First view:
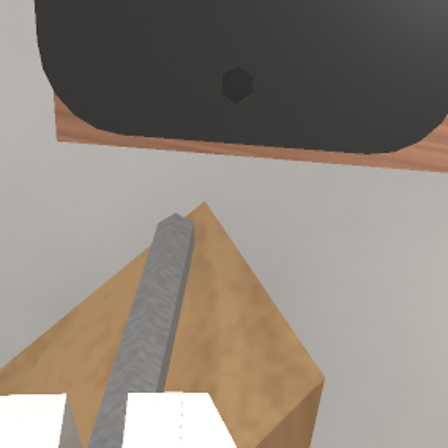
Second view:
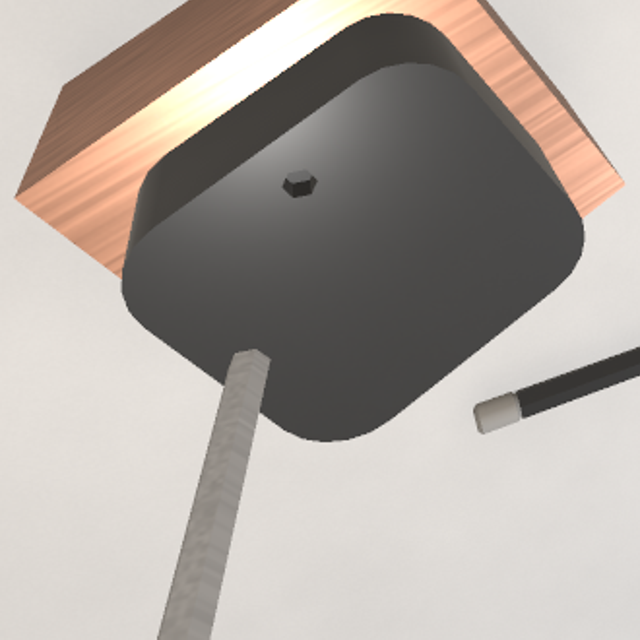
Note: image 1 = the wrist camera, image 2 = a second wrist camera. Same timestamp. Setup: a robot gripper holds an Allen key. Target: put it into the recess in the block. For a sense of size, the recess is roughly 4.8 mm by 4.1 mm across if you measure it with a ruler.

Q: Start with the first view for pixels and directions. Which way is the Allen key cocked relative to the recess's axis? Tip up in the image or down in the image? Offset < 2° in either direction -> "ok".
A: ok
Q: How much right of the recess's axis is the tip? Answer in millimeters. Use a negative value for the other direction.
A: 4
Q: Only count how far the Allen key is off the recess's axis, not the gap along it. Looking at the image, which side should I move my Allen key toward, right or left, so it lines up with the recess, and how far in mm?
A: Left, 4 mm
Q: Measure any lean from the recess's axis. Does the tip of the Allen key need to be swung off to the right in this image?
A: Yes.
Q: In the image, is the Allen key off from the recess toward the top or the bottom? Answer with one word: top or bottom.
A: bottom
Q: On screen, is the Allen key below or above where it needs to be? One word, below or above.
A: below
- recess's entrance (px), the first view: x=237, y=85
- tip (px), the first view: x=176, y=232
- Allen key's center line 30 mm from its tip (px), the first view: x=140, y=372
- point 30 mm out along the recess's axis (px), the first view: x=176, y=138
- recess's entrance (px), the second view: x=299, y=183
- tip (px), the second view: x=250, y=362
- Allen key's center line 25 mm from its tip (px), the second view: x=199, y=572
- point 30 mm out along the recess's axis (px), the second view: x=310, y=296
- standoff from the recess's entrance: 44 mm
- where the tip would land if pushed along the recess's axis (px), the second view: x=250, y=176
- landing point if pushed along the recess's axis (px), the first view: x=264, y=130
